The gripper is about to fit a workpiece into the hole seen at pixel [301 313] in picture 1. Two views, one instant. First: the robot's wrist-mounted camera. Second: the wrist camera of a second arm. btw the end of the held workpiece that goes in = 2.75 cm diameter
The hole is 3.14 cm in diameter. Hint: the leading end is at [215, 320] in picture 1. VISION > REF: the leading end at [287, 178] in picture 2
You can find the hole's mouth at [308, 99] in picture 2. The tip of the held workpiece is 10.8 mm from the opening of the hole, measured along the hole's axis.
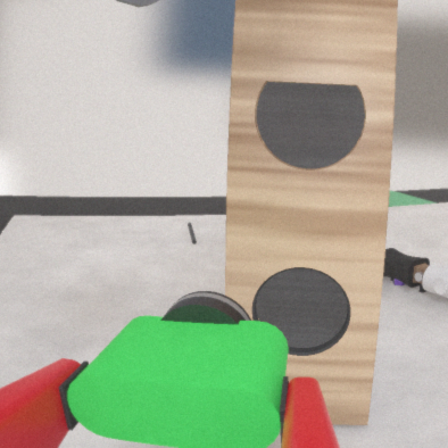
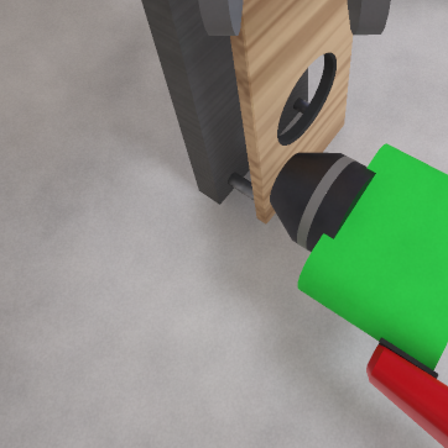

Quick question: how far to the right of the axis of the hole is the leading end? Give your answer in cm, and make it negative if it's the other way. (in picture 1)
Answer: -2.57

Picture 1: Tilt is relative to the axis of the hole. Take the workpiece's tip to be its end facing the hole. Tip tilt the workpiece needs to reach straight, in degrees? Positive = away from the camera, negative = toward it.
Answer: -2°

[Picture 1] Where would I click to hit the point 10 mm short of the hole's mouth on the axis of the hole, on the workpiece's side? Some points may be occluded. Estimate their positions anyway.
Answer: [299, 325]

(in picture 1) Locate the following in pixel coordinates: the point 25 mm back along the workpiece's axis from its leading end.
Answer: [199, 354]

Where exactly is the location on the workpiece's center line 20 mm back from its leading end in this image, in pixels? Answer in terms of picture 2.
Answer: [347, 213]

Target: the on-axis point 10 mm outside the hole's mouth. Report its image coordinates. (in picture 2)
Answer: [335, 114]

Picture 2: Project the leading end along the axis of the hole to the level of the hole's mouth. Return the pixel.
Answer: [256, 160]

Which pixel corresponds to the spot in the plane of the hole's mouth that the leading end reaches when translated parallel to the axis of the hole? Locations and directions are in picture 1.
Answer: [222, 307]

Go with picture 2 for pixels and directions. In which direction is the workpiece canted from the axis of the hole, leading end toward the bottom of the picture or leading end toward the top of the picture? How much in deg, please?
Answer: down, 2°

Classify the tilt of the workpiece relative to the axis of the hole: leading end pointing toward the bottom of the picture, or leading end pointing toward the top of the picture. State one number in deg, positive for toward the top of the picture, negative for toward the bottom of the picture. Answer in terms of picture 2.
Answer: -2
